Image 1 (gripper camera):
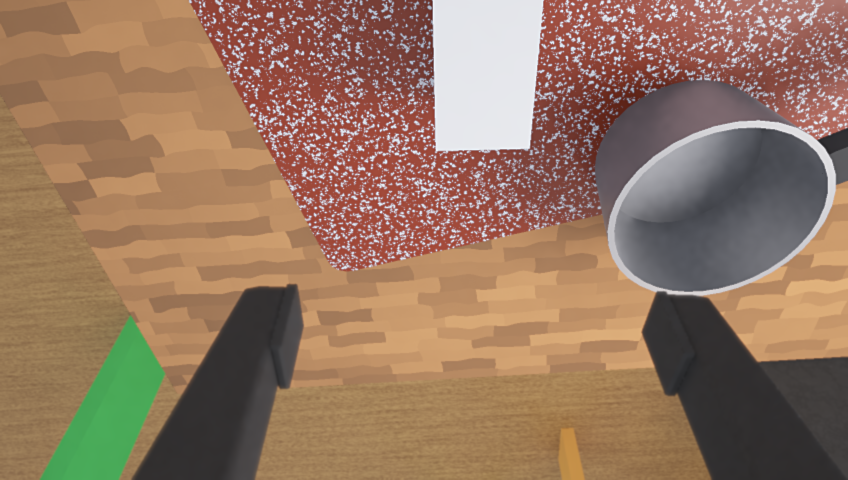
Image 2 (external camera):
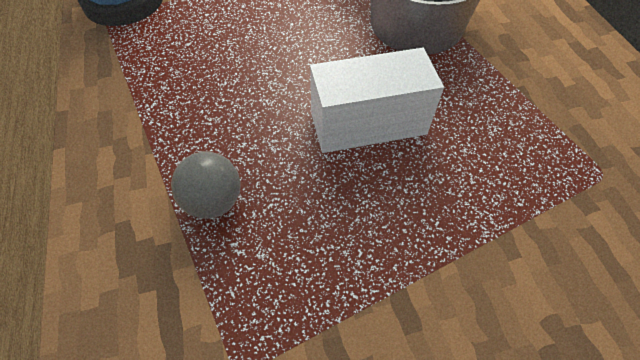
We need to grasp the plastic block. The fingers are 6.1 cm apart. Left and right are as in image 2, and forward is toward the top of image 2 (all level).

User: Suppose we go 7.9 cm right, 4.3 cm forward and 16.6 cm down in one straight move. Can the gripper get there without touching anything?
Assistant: Yes.
